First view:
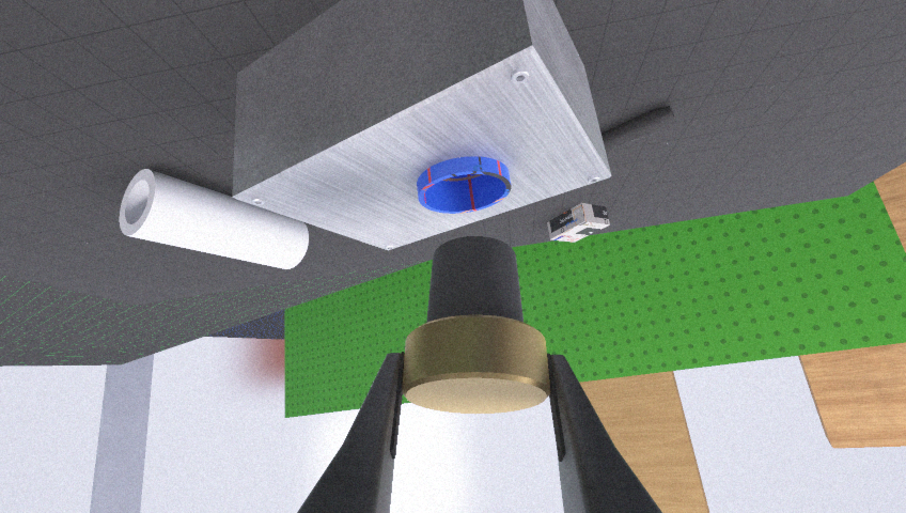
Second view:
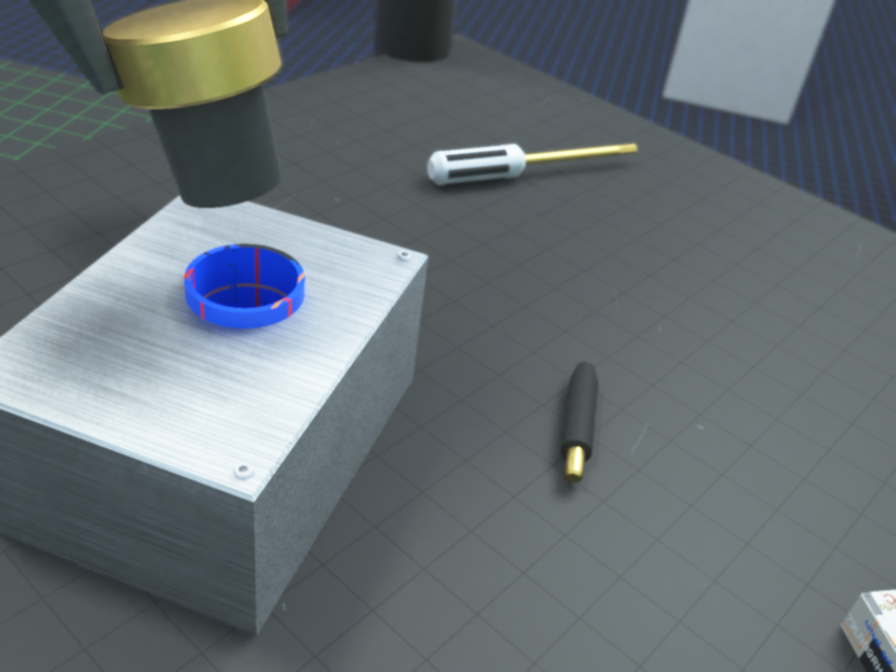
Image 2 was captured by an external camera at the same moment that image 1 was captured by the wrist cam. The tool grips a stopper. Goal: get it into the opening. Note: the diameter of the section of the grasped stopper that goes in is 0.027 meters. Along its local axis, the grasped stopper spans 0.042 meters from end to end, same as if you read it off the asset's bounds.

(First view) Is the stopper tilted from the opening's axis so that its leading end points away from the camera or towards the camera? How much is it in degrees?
15° away
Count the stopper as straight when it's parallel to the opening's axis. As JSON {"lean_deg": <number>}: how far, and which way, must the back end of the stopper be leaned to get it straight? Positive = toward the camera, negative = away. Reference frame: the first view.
{"lean_deg": -15}
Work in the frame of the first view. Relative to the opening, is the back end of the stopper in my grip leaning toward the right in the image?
No
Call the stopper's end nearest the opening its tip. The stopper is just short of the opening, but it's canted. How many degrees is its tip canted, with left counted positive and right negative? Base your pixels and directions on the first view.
-6°
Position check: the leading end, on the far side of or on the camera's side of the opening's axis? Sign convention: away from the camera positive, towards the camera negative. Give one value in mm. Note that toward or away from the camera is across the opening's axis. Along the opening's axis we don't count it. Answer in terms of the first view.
-5.3
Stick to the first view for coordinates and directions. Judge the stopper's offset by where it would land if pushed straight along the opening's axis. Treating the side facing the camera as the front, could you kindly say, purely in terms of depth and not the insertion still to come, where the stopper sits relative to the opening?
In front of it
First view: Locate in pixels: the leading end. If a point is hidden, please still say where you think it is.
(474, 259)
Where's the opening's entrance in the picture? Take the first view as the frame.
(464, 194)
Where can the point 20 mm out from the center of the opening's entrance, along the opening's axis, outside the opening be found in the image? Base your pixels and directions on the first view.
(472, 251)
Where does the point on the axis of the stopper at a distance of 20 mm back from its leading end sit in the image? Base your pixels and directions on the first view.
(474, 320)
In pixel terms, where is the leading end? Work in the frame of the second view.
(231, 186)
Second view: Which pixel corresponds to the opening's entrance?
(245, 276)
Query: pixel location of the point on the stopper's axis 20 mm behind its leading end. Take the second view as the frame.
(209, 108)
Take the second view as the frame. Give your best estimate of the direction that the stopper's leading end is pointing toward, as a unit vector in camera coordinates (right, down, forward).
[0.14, 0.84, 0.53]
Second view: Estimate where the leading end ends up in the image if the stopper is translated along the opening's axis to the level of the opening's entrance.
(234, 266)
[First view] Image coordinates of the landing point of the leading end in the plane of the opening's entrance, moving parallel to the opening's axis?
(464, 187)
